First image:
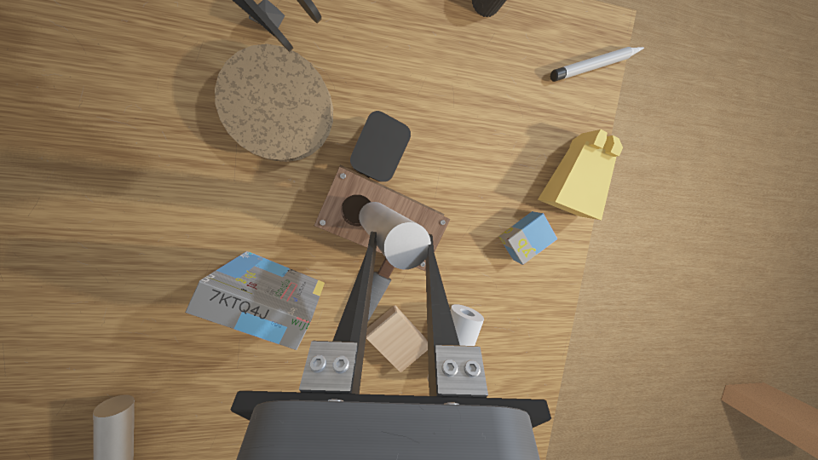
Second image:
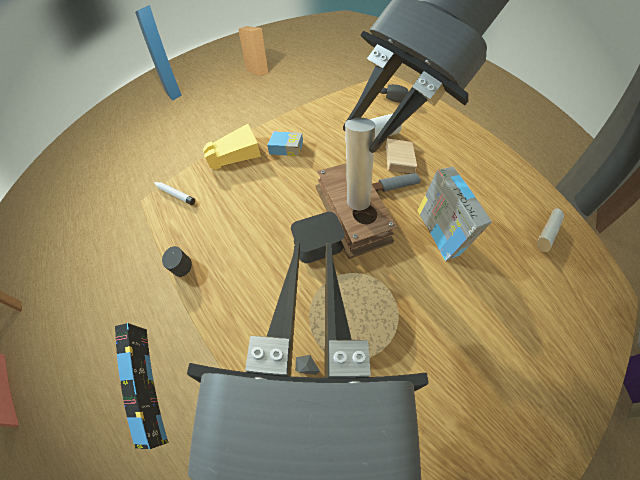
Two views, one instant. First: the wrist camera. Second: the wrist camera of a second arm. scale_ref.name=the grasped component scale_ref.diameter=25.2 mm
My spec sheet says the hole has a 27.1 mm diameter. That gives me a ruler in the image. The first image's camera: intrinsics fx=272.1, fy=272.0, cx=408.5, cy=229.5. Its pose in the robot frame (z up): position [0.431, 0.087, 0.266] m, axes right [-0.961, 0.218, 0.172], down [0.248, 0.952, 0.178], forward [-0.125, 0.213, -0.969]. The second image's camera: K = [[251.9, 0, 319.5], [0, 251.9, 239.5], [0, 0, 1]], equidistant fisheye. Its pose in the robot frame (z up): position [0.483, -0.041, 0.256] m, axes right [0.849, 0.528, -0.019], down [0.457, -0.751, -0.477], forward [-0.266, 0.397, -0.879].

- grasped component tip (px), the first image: [374, 216]
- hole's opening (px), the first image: [357, 210]
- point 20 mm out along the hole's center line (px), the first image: [357, 213]
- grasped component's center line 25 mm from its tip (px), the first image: [380, 222]
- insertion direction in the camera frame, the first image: [-0.17, -0.18, 0.97]
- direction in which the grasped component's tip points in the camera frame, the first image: [-0.30, -0.21, 0.93]
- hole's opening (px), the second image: [364, 213]
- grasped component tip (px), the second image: [358, 201]
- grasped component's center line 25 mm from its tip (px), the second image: [359, 184]
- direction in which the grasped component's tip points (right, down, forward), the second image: [0.09, 0.58, 0.81]
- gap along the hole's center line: 3.7 mm
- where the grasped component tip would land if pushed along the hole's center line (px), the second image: [358, 203]
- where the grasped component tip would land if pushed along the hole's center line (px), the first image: [373, 216]

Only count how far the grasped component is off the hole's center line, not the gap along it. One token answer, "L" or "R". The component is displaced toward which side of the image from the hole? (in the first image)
R

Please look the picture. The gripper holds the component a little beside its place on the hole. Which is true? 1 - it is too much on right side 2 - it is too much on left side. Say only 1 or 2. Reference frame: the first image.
1

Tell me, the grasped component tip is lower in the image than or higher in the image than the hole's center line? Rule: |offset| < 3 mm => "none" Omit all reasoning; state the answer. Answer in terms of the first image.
lower

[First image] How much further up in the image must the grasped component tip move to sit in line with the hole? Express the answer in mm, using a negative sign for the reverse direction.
5.1

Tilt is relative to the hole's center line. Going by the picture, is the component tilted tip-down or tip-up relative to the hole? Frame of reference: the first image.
tip-up

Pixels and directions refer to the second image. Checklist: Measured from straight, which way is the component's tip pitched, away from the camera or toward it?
The tip is pitched 6° toward the camera.

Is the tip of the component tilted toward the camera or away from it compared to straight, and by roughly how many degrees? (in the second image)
Toward the camera, 6°

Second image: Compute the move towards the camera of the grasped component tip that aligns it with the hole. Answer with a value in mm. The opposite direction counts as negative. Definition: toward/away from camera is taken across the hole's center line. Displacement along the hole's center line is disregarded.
11.3
